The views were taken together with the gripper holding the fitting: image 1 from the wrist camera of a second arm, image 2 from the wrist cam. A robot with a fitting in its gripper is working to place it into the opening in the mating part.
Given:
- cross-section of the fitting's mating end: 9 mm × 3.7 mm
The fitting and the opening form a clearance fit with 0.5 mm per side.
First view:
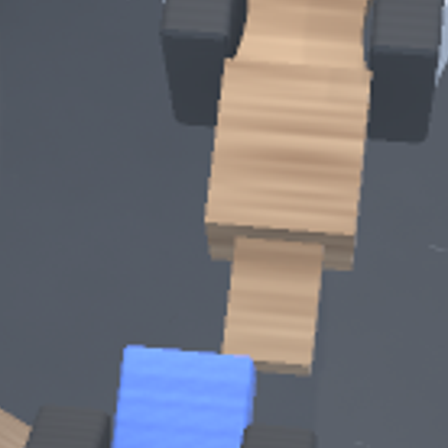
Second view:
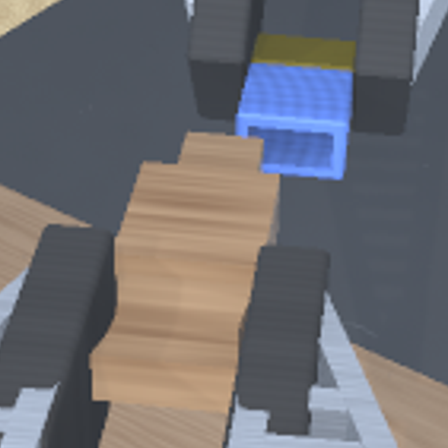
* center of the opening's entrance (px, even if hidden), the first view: (191, 360)
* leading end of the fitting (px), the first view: (266, 366)
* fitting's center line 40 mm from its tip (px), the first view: (307, 12)
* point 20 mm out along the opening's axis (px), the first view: (213, 175)
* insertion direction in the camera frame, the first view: [-0.11, 0.98, -0.18]
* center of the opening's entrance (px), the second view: (290, 147)
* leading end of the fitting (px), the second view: (225, 148)
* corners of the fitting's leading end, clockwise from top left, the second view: (189, 131), (262, 138), (261, 164), (189, 157)
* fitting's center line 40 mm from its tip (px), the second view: (173, 354)
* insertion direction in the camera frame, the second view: [0.08, -0.58, 0.81]
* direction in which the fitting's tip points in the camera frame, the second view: [0.09, -0.61, 0.79]
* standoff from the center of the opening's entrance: 0.2 mm
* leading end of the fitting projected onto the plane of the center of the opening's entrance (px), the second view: (225, 147)
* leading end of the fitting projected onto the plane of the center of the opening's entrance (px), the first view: (266, 369)

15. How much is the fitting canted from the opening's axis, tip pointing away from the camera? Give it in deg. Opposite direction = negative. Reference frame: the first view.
-2

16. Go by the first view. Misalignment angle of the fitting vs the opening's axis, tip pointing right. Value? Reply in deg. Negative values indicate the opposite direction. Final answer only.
0
